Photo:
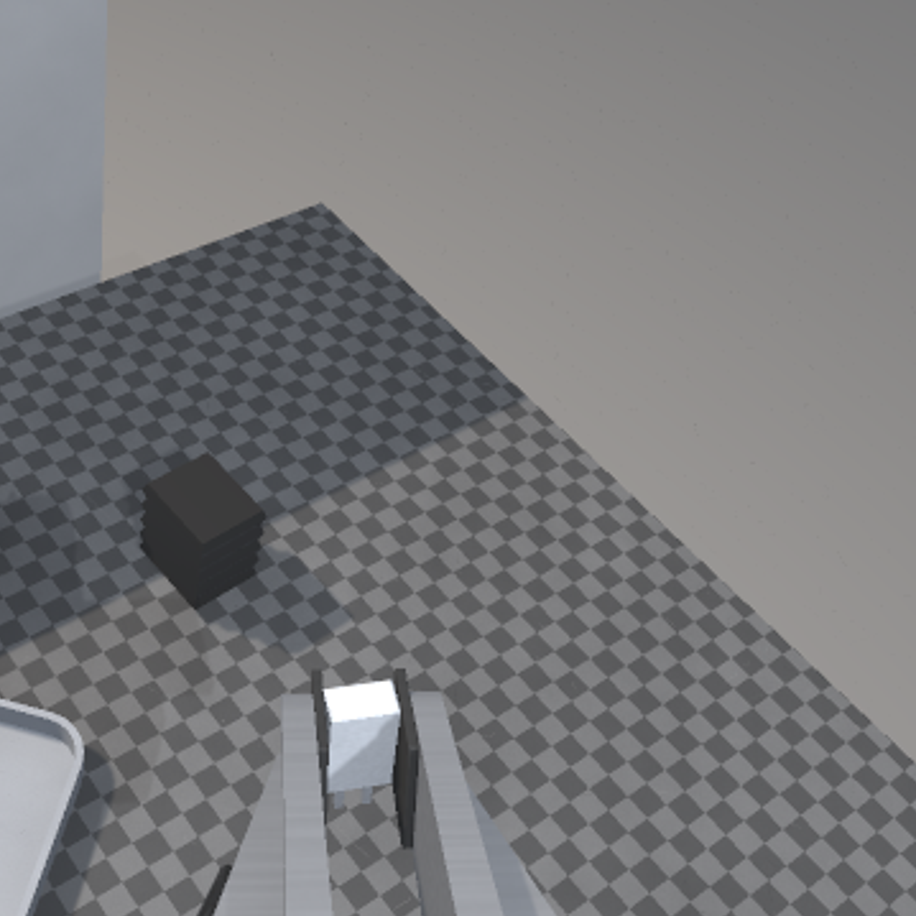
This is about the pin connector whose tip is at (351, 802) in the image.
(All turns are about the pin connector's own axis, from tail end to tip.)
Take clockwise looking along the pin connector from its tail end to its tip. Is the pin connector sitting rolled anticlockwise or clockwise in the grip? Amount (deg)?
9° anticlockwise

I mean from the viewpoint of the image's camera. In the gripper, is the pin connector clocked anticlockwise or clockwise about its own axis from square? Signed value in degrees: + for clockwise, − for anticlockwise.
-9

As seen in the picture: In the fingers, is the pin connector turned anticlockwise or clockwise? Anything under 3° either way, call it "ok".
Anticlockwise
